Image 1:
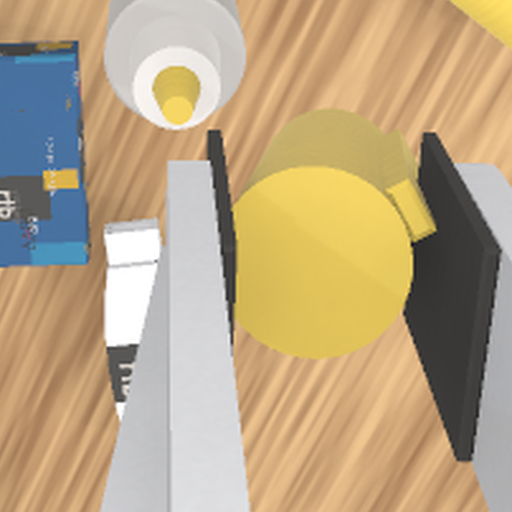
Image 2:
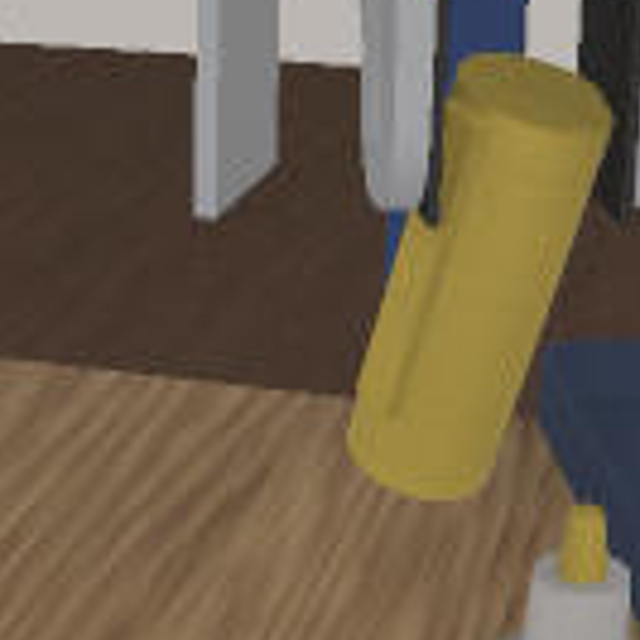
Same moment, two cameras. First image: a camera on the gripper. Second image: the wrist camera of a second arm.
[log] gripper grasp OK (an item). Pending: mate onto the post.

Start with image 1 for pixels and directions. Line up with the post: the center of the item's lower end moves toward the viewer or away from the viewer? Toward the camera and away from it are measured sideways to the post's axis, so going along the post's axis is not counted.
toward
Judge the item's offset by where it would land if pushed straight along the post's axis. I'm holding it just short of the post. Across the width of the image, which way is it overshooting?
To the right.
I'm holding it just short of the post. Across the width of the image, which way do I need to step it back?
To the left.
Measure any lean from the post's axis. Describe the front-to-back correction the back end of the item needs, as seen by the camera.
Leaning away from the camera
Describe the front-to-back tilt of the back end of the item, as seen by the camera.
Leaning toward the camera
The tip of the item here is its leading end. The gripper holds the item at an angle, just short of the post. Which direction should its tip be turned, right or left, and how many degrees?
Left, 7 degrees
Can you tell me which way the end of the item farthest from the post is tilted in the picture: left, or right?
Left
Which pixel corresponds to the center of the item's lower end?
x=330, y=176
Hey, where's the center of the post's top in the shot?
x=177, y=110
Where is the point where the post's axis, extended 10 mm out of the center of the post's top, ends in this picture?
x=179, y=138
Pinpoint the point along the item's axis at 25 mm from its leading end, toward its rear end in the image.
x=323, y=211
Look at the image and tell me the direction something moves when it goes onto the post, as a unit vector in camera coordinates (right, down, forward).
[-0.01, -0.40, 0.92]
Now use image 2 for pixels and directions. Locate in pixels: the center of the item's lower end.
x=417, y=454
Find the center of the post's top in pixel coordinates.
x=587, y=510
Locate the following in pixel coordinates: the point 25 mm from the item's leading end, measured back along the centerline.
x=472, y=289
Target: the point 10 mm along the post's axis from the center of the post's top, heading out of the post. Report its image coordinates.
x=594, y=437
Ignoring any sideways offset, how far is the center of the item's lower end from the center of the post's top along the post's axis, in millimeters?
5.4 mm
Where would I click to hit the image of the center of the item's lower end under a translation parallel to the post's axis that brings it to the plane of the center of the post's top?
x=415, y=493
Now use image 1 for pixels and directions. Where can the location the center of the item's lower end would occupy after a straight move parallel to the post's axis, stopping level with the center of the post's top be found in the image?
x=324, y=160
